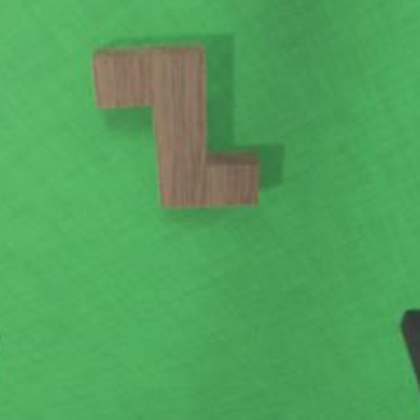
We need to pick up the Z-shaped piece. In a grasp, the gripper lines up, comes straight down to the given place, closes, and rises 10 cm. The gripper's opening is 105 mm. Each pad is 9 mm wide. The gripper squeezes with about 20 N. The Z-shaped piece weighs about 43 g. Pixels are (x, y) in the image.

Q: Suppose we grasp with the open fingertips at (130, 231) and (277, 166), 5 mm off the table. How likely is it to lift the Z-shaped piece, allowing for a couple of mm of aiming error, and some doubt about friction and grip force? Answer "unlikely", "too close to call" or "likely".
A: unlikely
